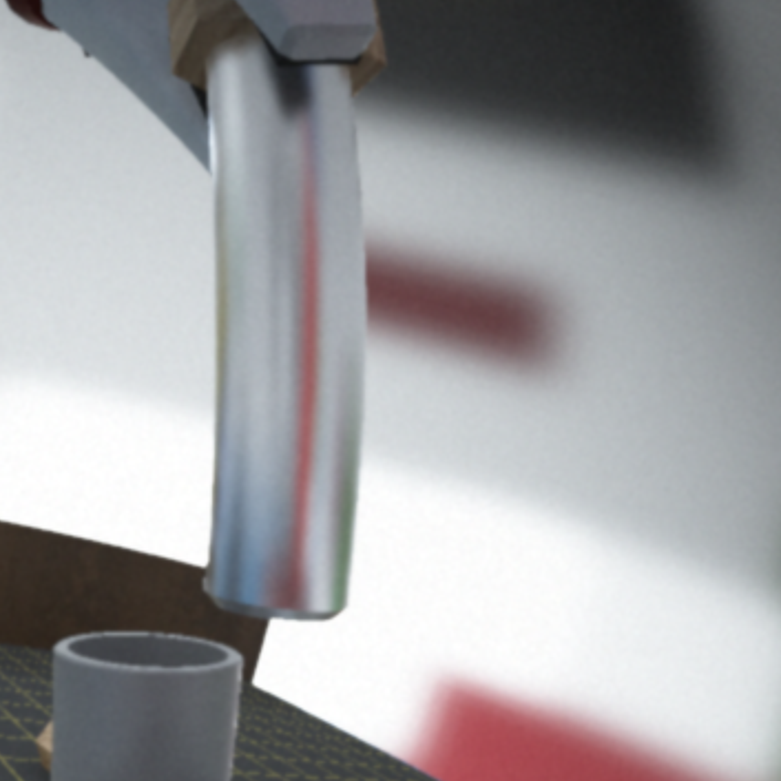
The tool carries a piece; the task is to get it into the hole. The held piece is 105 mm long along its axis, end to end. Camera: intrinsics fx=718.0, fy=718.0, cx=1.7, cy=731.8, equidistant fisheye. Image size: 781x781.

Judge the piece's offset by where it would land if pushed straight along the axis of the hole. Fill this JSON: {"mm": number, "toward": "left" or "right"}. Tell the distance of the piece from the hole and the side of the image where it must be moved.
{"mm": 19, "toward": "left"}

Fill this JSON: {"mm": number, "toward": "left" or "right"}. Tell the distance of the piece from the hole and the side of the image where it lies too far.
{"mm": 19, "toward": "right"}

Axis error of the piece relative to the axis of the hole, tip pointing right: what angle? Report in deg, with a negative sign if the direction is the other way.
-1

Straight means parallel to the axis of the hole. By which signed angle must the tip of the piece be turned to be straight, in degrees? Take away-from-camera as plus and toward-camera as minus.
-2°
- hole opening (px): [148, 649]
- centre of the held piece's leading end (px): [276, 609]
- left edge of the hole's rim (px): [69, 643]
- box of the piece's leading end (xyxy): [217, 598, 335, 622]
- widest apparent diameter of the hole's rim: 162 px
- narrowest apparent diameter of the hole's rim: 32 px
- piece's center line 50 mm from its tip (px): [289, 278]
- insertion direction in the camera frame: [0.00, 0.95, 0.31]
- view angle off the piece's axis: 81°
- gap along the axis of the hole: 7 mm
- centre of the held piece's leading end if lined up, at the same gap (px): [150, 603]
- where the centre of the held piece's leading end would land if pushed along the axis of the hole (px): [272, 654]
